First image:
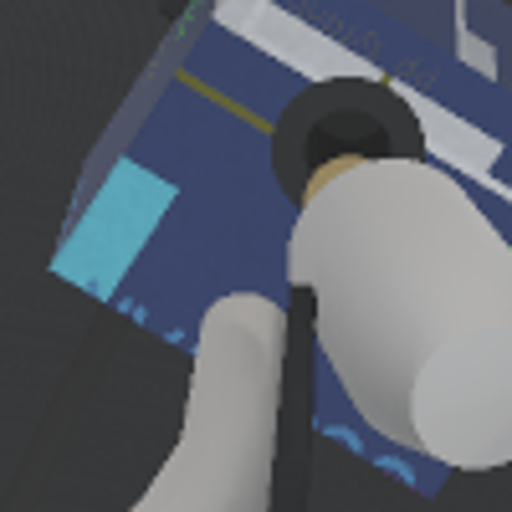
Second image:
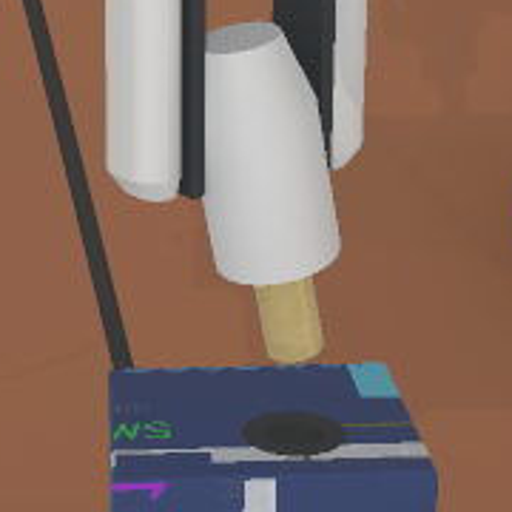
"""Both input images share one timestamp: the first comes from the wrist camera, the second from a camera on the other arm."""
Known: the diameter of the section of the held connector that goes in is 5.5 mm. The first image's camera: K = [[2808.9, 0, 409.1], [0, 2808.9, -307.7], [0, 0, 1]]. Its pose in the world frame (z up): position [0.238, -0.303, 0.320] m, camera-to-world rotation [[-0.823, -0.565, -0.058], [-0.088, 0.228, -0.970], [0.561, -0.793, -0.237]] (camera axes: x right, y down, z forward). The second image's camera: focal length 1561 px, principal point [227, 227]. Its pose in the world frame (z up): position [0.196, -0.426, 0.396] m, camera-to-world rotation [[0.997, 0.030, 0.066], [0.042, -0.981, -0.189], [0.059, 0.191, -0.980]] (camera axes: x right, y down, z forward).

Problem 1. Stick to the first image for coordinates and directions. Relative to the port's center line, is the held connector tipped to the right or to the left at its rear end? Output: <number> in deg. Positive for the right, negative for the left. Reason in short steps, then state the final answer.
Leading end at [345, 194]
30 mm back along its center line: [470, 379]
If it were straight, that would be at [334, 387]
The difference has a component of 135.3 px to the right
At about 19.08 px/mm, that's 135.3 / 19.08 = 7.1 mm
Its rear end leans asin(7.1 / 30) = 14° that way, so its leading end points to the left
Answer: +14

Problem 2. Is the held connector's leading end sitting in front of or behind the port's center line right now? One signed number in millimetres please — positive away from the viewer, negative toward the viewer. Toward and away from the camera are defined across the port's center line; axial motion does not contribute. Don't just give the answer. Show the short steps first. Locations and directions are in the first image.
The first image: leading end at [345, 194], port at [348, 151]
The second image: leading end at [296, 354], port at [294, 433]
Let g be the gap along the axis, d the offset away from the first image's camera, and s the offset to the right in the first image
s ≈ -0.1 mm
In the first image it looks 2.7 mm out along the axis: 0.32 g + 0.95 d = 2.7
In the second image it looks 7.5 mm out along the axis: 0.91 g + 0.33 d - 0.26 s = 7.5
Solving: g = 8.2 mm, d = 0.1 mm
Answer: +0.1
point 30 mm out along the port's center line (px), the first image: [339, 326]
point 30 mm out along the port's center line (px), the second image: [302, 134]
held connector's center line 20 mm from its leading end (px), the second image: [261, 166]
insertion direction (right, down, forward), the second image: [-0.01, 0.95, 0.30]
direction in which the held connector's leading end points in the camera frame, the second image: [0.18, 0.89, 0.43]
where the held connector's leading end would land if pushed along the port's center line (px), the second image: [294, 433]
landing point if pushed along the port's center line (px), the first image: [347, 152]
